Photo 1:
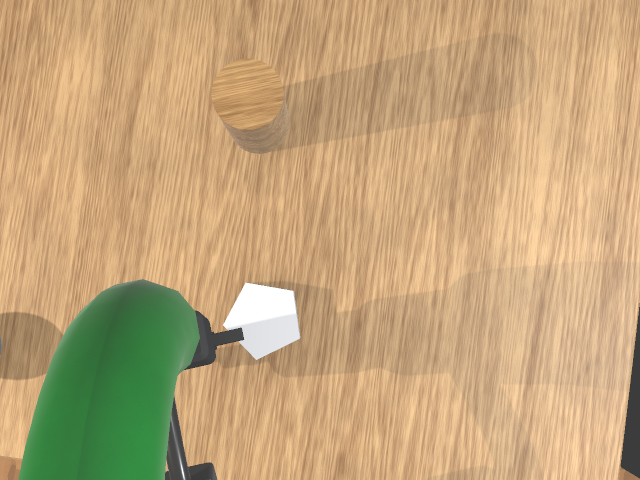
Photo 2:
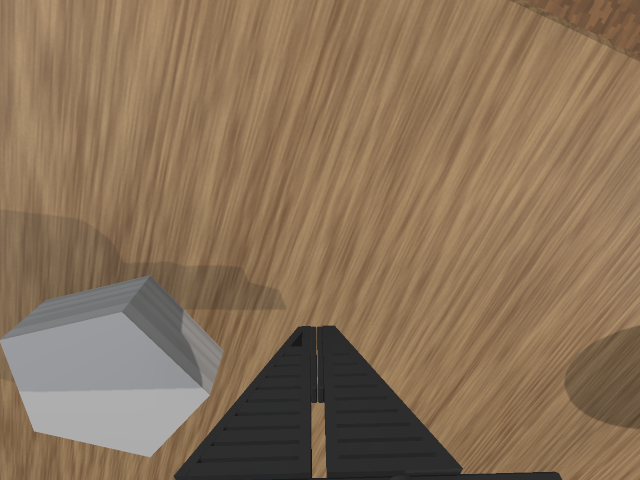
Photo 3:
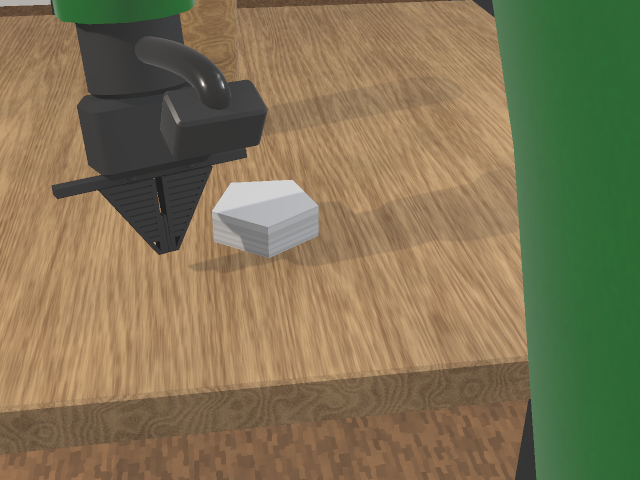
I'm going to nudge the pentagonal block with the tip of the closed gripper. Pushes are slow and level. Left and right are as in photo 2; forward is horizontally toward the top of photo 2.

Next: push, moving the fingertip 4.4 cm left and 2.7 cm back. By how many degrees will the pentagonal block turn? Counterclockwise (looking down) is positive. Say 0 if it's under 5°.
-20
